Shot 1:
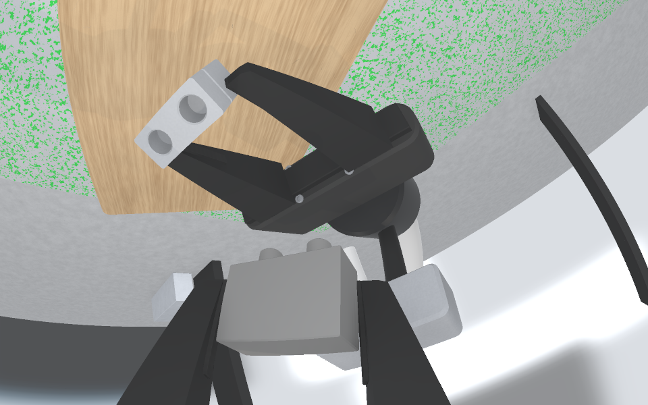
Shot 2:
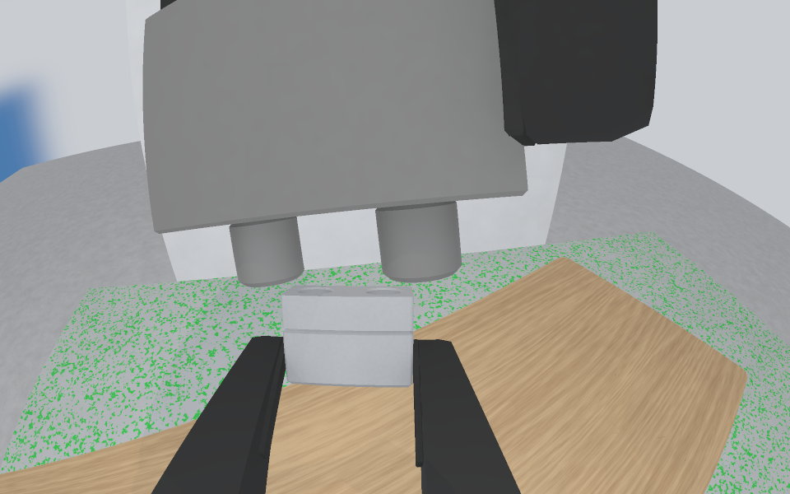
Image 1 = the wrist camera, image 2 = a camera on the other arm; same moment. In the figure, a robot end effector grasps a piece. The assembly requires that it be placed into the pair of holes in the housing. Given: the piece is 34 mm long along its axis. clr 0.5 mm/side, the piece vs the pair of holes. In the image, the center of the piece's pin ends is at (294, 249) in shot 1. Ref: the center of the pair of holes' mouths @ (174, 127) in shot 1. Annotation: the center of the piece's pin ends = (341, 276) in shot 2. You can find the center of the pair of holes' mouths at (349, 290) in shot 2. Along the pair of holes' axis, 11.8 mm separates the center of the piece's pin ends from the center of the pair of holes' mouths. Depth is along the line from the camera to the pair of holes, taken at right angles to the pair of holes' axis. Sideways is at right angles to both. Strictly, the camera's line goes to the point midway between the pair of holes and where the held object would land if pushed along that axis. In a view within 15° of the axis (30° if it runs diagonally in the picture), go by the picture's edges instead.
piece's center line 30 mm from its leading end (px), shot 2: (313, 10)
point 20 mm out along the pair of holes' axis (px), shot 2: (348, 212)

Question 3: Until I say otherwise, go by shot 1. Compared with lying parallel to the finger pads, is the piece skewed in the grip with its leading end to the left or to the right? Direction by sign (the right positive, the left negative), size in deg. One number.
2

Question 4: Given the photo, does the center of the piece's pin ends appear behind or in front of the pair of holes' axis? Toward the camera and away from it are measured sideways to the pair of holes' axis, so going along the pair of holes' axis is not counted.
behind

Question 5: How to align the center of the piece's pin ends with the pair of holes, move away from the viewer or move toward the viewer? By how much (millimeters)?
toward, 19.6 mm
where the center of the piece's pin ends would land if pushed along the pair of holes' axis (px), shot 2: (344, 377)
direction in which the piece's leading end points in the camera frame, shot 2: [0.11, 0.98, 0.16]
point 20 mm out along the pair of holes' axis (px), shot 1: (144, 161)

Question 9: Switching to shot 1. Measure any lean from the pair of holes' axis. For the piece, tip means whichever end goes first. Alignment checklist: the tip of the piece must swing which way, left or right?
right

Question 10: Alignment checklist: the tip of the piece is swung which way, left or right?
left

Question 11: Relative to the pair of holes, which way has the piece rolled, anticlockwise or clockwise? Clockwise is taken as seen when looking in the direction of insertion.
clockwise

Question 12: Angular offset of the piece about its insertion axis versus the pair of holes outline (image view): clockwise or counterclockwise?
clockwise
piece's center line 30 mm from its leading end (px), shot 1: (286, 335)

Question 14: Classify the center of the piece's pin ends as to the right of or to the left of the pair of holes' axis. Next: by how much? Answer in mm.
right, 50.6 mm

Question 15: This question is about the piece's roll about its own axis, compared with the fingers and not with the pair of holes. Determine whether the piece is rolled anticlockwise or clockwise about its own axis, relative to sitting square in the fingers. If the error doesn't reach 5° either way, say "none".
anticlockwise
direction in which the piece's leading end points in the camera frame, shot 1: [0.03, -0.73, 0.68]
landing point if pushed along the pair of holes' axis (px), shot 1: (296, 224)
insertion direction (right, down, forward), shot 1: [0.00, -0.63, 0.78]

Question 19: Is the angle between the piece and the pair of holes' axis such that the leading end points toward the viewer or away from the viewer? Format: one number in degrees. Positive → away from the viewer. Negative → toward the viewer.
-8

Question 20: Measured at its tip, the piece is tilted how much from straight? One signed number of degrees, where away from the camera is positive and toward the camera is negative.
-8°
